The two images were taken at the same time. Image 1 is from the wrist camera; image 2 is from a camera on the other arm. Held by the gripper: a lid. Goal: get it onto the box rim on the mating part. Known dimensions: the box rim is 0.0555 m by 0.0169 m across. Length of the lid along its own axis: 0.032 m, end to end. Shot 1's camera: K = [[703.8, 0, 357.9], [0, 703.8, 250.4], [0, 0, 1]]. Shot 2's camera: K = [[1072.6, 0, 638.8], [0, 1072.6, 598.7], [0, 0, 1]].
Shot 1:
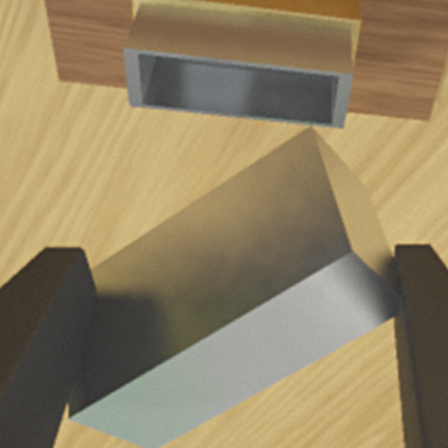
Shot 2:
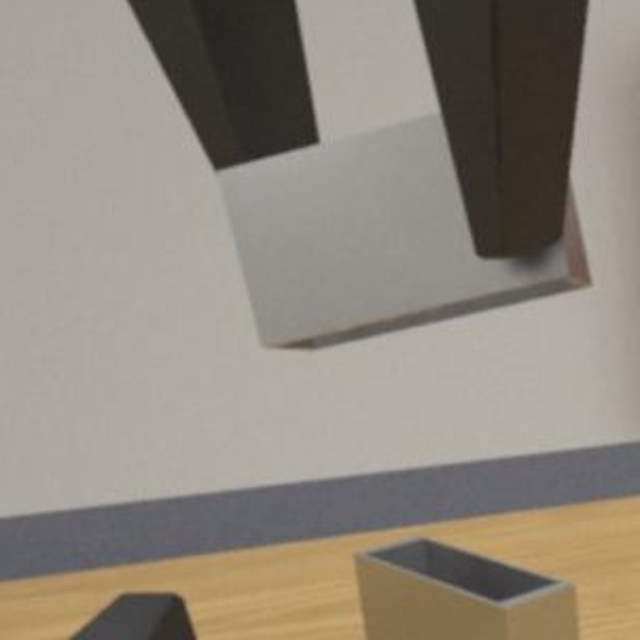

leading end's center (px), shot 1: (218, 233)
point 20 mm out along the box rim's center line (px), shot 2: (446, 472)
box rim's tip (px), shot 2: (457, 567)
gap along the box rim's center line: 50 mm
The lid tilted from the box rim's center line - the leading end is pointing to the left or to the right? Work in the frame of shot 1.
left
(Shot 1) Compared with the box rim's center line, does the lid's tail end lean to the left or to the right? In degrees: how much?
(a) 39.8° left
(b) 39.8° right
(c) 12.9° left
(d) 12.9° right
d
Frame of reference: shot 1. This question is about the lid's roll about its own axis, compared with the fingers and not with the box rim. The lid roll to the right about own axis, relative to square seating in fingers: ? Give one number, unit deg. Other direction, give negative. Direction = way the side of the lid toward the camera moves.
-31.5
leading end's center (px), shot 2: (431, 317)
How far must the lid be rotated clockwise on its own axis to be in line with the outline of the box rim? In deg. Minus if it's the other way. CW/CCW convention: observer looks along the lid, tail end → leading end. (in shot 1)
+39.3
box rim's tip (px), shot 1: (239, 90)
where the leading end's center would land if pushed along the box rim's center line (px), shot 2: (460, 566)
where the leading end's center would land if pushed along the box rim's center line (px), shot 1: (239, 93)
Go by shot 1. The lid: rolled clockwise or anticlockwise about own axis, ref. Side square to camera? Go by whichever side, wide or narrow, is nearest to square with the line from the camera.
anticlockwise
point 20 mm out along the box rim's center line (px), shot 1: (232, 139)
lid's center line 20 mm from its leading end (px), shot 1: (232, 310)
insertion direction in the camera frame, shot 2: [0.05, 0.94, 0.34]
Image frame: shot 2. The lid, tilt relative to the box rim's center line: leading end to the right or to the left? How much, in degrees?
6.5° right
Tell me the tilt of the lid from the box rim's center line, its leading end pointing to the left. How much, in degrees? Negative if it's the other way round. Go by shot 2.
-6.5
